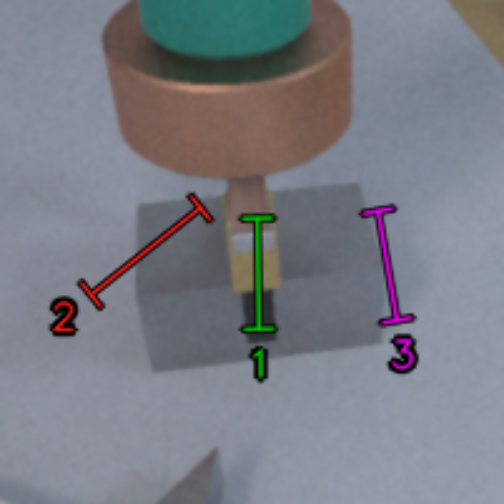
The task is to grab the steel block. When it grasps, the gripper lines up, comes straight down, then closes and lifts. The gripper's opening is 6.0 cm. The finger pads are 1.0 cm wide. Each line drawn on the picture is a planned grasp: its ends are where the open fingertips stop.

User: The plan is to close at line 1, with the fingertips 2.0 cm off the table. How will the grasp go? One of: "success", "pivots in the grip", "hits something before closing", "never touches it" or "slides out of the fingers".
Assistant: success
